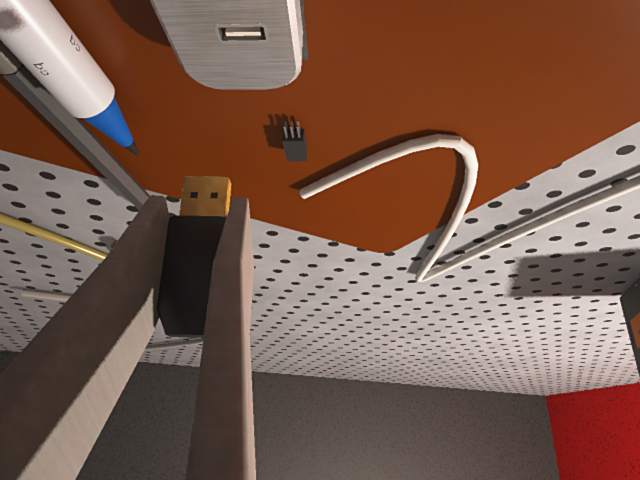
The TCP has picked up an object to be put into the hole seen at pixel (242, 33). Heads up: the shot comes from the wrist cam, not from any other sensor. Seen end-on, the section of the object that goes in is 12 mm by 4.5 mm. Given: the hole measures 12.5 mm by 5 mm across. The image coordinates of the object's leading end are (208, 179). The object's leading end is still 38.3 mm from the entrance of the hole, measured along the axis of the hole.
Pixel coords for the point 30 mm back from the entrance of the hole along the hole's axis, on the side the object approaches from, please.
(233, 128)
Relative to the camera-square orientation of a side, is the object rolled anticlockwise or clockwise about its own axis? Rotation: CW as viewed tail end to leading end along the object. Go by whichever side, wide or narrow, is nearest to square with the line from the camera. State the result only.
Anticlockwise
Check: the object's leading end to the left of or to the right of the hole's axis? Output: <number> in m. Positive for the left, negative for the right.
0.0050
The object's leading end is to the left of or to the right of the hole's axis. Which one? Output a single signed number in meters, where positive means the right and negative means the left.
-0.0050
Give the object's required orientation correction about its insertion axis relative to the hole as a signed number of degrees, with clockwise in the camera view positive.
-3°
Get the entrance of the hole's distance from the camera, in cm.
14.2 cm
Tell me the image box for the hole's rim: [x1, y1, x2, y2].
[217, 26, 266, 40]
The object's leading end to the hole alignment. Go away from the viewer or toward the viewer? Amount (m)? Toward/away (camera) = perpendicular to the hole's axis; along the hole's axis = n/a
0.0143 m toward
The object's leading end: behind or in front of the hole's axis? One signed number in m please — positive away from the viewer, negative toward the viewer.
0.0143
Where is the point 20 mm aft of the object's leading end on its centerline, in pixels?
(200, 249)
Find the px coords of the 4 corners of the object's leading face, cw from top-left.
(183, 175), (228, 176), (231, 183), (188, 182)
